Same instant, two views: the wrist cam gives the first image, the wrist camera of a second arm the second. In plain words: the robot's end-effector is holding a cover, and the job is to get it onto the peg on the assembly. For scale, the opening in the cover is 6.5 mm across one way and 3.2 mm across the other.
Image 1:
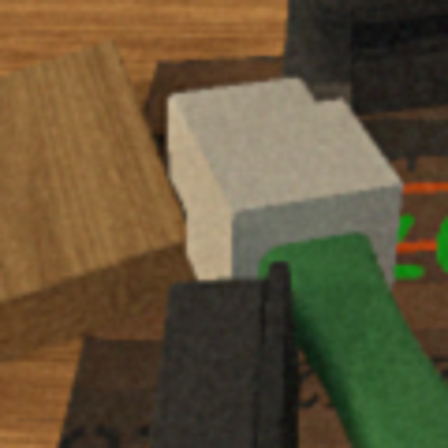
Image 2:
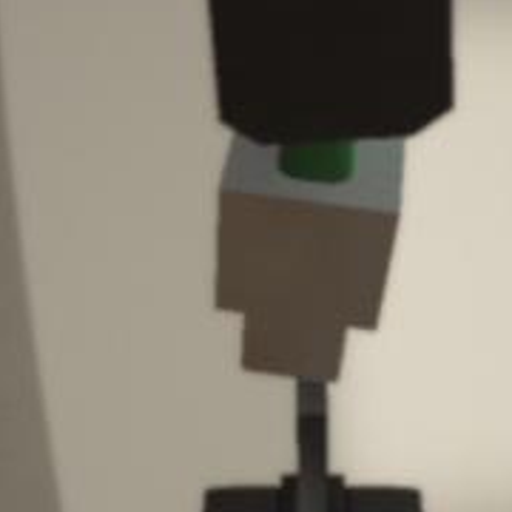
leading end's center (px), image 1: [234, 126]
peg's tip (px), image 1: [316, 96]
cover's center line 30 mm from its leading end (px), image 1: [360, 347]
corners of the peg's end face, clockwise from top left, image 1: [281, 84], [350, 83], [351, 107], [283, 109]
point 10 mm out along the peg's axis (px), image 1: [313, 171]
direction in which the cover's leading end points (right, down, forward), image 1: [-0.37, -0.54, 0.76]
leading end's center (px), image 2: [297, 327]
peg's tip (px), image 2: [311, 394]
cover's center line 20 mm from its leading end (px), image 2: [318, 152]
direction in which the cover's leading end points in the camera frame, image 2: [-0.09, 0.62, 0.78]
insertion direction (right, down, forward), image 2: [0.00, 0.87, 0.50]
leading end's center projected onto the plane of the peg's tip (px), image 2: [297, 353]
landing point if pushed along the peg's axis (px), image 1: [236, 108]
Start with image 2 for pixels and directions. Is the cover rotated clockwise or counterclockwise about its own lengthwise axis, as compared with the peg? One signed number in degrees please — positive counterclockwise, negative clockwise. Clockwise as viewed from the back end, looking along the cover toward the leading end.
-7
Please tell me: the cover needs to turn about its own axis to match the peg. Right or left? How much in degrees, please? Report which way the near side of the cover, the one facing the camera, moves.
right, 7°
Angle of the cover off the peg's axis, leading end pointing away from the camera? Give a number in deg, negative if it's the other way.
21
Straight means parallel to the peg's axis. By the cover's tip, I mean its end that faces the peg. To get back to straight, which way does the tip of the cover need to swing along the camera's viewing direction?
Toward the camera
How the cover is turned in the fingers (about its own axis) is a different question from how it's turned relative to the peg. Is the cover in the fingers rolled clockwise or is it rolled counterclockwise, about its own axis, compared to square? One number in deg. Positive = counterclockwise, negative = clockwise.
-6
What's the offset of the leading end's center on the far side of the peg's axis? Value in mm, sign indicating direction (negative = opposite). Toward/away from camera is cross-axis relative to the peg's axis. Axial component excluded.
7.1
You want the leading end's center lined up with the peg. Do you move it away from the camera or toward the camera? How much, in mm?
toward, 7.1 mm
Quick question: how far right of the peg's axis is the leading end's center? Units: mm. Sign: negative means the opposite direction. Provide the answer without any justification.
-1.2
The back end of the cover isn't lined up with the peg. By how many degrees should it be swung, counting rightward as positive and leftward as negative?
-5°
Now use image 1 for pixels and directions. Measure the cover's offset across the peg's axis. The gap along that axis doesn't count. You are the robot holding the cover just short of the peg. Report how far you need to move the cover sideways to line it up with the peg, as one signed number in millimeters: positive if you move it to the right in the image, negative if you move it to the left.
+6.9 mm
